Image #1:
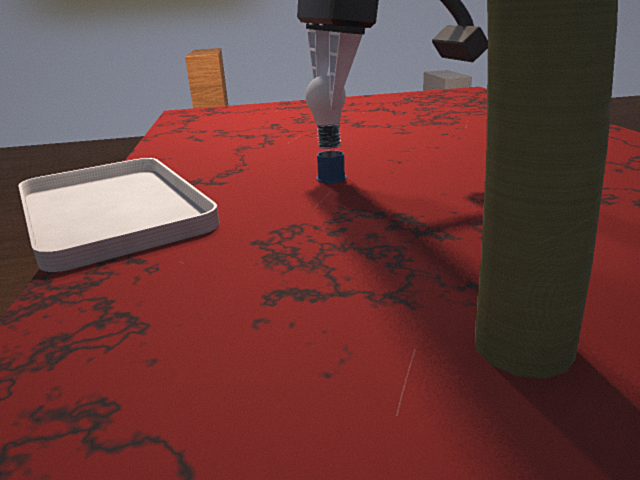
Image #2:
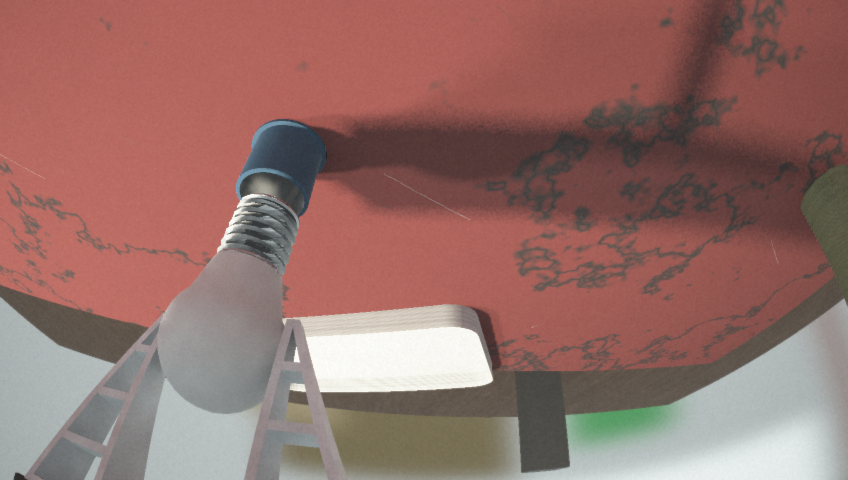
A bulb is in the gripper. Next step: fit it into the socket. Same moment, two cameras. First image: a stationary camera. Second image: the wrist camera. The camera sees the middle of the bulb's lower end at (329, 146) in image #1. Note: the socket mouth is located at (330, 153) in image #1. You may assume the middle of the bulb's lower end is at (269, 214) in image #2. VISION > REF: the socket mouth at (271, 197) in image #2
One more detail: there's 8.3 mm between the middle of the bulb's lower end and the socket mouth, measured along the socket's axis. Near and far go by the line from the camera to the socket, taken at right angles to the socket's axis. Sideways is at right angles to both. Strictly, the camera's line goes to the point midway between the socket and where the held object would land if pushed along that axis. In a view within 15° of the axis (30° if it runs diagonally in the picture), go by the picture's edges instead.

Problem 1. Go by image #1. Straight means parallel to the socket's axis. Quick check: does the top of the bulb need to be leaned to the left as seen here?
No.
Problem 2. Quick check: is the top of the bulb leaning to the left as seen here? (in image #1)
Yes.
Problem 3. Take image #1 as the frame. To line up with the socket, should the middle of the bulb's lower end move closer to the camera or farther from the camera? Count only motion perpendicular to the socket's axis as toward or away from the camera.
farther
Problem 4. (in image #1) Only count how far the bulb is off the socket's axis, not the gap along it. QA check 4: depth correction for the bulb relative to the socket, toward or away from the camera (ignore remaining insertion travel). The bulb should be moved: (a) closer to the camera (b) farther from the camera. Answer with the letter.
b
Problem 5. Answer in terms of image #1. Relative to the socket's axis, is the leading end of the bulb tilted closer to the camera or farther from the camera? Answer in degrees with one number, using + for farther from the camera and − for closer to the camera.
-3
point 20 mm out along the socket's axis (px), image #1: (329, 135)
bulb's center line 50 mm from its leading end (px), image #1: (325, 100)
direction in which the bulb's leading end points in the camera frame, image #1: [0.09, 0.93, 0.36]
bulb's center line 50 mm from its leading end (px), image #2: (226, 335)
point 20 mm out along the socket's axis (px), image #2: (257, 237)
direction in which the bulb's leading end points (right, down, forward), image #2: [0.09, -0.81, 0.59]
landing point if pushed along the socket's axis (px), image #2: (274, 198)
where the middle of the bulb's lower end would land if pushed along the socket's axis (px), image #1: (330, 154)
